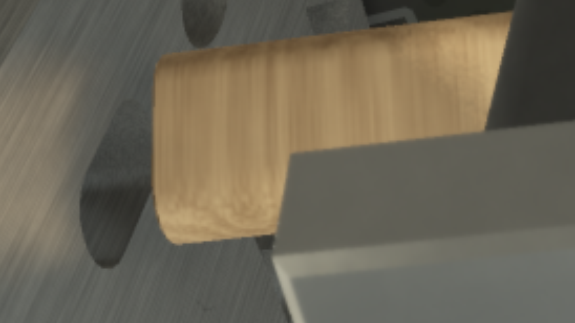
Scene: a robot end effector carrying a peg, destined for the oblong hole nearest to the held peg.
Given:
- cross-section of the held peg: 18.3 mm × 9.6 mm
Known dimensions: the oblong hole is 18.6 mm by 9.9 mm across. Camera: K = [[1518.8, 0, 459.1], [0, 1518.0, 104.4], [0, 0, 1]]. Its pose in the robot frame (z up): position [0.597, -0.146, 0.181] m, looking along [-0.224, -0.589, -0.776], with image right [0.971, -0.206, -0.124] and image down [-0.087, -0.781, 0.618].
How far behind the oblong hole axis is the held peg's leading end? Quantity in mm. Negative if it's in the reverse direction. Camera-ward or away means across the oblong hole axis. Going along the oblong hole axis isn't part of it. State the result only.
3.2
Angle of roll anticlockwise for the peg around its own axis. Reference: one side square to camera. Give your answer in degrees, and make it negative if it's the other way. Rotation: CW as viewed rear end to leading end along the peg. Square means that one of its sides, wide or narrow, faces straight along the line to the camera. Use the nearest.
-21
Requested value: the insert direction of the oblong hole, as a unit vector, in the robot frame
[-1.00, 0.00, 0.00]
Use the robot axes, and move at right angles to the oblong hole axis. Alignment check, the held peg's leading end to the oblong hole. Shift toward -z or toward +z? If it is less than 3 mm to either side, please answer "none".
+z
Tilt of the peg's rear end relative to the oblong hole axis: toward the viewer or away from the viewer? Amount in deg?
away, 6°
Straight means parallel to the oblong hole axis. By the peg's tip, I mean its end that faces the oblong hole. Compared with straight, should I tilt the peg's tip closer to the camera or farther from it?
Farther from the camera.
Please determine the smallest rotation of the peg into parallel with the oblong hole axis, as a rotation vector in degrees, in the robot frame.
[0, -5, 2]
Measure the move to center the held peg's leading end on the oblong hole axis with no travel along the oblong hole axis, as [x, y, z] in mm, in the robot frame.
[0.0, -0.1, 4.2]
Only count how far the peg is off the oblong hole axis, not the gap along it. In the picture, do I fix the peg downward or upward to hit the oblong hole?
Fix it downward in the picture.
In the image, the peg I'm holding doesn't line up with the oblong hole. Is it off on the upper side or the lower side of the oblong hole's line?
upper
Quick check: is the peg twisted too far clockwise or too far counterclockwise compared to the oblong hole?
counterclockwise
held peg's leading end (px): (168, 148)
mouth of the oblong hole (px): (120, 181)
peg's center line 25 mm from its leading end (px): (432, 117)
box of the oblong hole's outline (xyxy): [80, 99, 156, 268]
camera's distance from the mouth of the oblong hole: 14.3 cm
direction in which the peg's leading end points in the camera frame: [-0.99, 0.11, 0.13]
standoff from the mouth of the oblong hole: 3.5 mm
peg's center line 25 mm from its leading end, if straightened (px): (427, 125)
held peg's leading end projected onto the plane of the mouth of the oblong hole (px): (133, 151)
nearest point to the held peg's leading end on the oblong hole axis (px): (156, 178)
